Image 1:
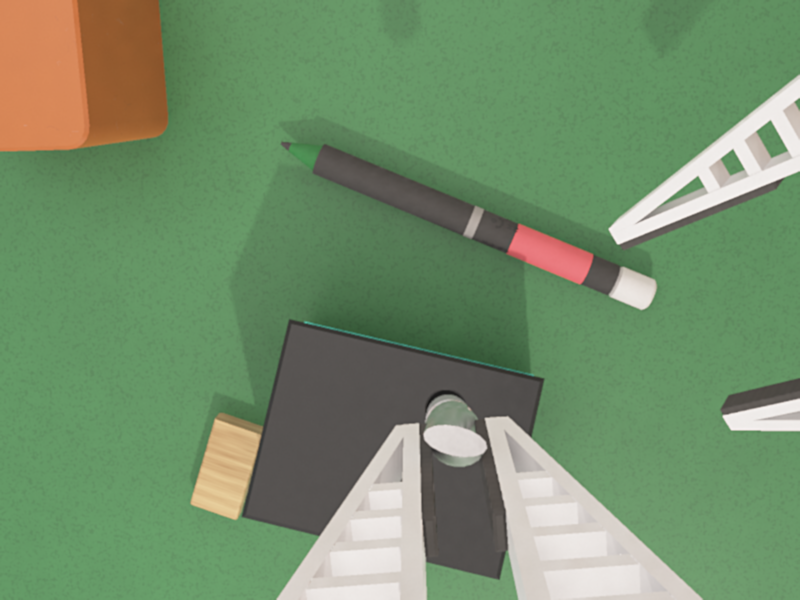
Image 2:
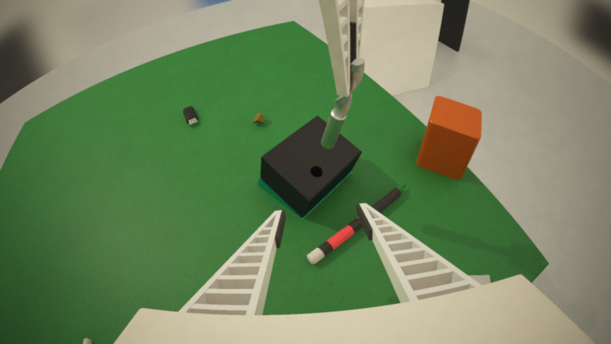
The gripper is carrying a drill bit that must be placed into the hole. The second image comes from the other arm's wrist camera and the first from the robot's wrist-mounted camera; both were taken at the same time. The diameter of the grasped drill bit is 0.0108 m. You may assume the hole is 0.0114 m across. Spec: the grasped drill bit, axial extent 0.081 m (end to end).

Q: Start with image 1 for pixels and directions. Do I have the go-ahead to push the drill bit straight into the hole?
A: Yes. It's lined up and straight, so push it straight in.

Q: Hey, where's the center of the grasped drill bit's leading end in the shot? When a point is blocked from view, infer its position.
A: x=447, y=416

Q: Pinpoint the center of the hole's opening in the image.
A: x=445, y=409

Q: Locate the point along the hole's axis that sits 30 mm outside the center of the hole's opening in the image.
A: x=447, y=414

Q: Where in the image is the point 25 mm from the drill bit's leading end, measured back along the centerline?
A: x=449, y=422

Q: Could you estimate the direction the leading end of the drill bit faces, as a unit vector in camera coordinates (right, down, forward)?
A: [0.03, 0.07, 1.00]

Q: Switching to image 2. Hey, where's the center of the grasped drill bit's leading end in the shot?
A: x=327, y=144

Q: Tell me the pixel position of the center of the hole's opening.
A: x=316, y=171

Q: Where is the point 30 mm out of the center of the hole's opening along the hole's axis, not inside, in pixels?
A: x=324, y=152

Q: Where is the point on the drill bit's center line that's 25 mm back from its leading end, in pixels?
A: x=335, y=123

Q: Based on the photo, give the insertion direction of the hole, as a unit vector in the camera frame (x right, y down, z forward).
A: [-0.16, 0.50, 0.85]

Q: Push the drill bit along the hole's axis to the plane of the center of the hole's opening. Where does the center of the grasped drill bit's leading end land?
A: x=317, y=171

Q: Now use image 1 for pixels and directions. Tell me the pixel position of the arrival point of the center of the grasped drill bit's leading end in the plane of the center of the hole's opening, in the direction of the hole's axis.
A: x=445, y=408
